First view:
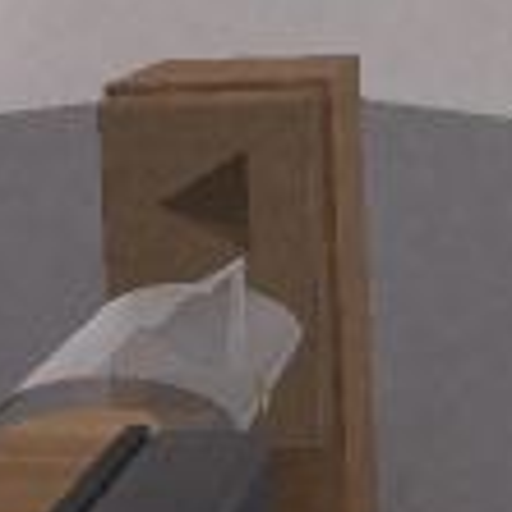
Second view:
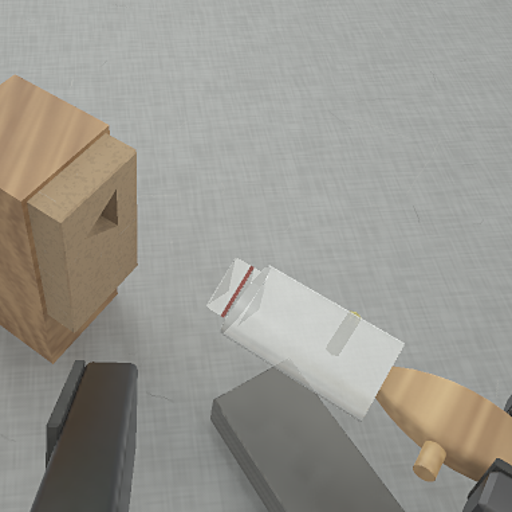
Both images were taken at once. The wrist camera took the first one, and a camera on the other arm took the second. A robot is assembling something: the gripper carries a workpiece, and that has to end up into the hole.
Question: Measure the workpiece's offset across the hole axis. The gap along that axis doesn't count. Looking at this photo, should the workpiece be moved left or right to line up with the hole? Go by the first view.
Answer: It should be moved left.
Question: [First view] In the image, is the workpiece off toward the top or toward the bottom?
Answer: Bottom
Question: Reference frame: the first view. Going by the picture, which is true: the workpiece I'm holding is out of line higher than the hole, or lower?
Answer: lower
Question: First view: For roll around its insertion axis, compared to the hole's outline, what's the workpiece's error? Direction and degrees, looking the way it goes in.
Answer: Clockwise 3°
